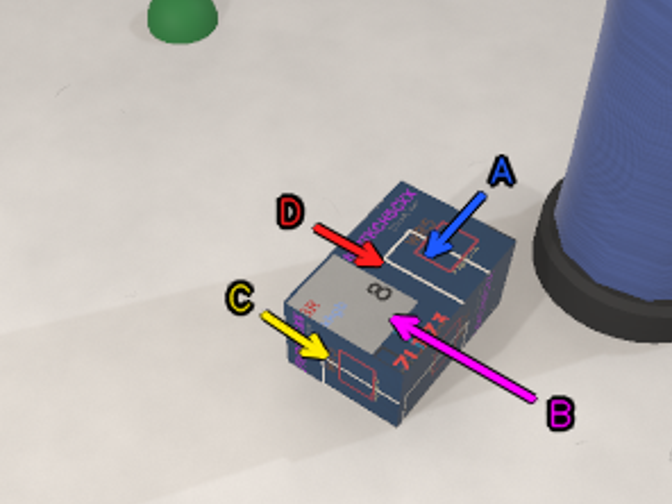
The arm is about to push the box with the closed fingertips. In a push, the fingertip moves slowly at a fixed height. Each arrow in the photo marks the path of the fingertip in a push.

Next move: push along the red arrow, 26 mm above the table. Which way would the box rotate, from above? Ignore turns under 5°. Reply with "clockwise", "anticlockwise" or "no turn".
clockwise
